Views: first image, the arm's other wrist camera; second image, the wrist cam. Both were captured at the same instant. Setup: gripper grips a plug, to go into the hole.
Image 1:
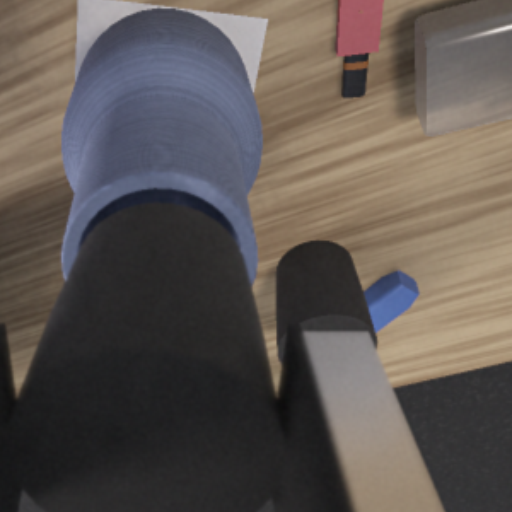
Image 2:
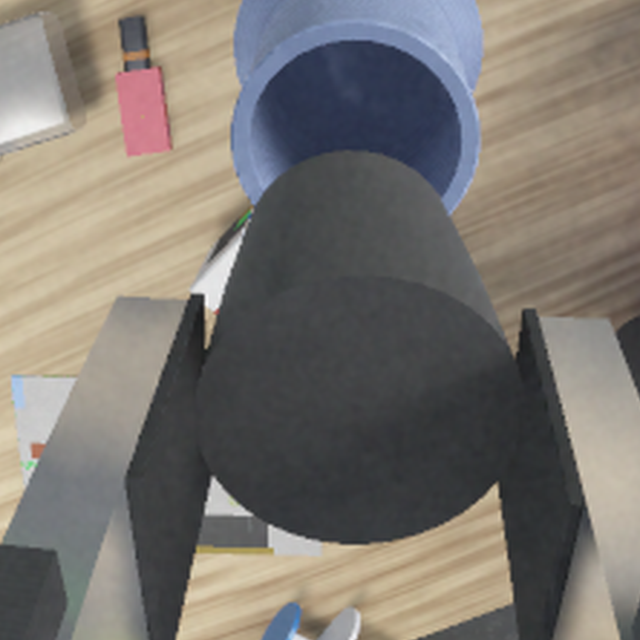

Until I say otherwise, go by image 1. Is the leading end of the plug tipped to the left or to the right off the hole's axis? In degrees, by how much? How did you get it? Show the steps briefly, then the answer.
Leading end at [160, 282]
30 mm back along its center line: [149, 406]
If it were straight, that would be at [158, 406]
The difference has a component of 9.1 px to the left
At about 7.76 px/mm, that's 9.1 / 7.76 = 1.2 mm
Its tail end leans asin(1.2 / 30) = 2° that way, so its leading end points to the right
=> 2° right

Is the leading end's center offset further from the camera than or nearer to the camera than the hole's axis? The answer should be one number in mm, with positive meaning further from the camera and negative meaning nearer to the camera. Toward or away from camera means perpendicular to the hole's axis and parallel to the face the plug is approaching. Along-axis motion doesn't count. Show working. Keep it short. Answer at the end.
Image 1: leading end at [160, 282], hole at [159, 266]
Image 2: leading end at [349, 248], hole at [355, 143]
Let g be the gap along the axis, d the offset away from image 1's camera, and s the offset to the right in image 1
s ≈ 0.2 mm
In image 1 it looks 2.6 mm out along the axis: 0.51 g + 0.86 d = 2.6
In image 2 it looks 14.1 mm out along the axis: 0.34 g - 0.94 d - 0.01 s = 14.1
Solving: g = 18.9 mm, d = -8.2 mm
=> -8.2

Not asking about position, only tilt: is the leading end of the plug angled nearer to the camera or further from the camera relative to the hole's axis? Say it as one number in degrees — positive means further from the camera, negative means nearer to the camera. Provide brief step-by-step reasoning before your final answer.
If it were straight, the plug would be seen about 32° from end-on
It's seen about 32° from end-on
Its tail end leans 32 - 32 = 0°
=> 0

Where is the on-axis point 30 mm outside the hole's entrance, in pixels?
[157, 364]

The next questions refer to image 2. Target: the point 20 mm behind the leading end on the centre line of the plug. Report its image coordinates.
[354, 324]

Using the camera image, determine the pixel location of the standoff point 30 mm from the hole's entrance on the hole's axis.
[352, 227]

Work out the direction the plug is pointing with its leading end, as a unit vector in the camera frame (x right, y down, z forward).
[-0.07, -0.46, 0.89]

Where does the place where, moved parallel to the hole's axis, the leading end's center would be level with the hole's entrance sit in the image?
[351, 194]

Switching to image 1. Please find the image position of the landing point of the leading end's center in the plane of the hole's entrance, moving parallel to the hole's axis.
[161, 227]

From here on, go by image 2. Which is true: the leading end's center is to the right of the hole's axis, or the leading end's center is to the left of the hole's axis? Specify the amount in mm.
0.3 mm left
